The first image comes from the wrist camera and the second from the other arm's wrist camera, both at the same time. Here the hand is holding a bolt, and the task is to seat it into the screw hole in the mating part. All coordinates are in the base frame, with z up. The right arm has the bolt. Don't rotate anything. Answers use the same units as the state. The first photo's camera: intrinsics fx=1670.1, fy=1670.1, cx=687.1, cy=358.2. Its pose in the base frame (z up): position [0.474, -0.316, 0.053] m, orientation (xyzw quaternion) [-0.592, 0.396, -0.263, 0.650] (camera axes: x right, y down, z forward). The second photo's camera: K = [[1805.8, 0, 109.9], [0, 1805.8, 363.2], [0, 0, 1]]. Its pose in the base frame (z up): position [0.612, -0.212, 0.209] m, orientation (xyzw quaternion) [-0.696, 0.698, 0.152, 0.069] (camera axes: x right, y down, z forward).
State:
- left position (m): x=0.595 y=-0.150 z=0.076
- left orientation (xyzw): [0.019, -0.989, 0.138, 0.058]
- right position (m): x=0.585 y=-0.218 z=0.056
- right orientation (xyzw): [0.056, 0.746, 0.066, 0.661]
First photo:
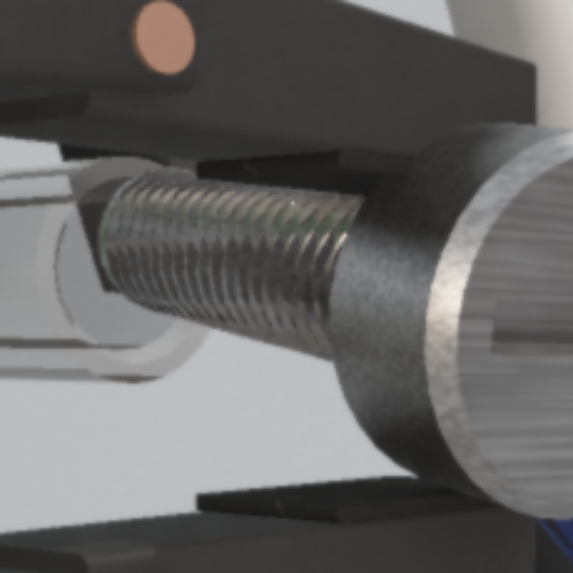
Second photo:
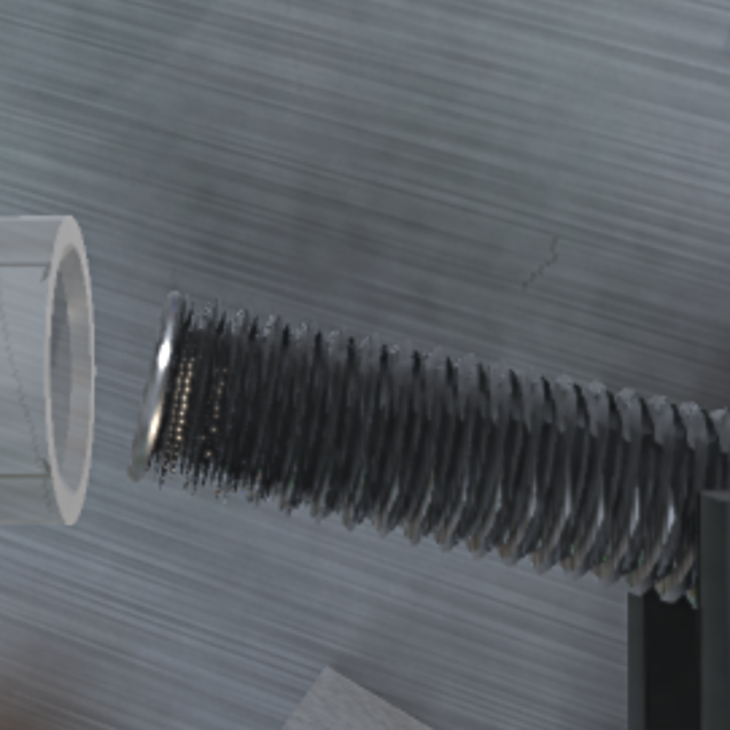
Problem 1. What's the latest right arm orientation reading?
[0.056, 0.746, 0.066, 0.661]
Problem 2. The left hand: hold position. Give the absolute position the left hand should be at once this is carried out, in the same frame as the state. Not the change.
x=0.595 y=-0.150 z=0.076
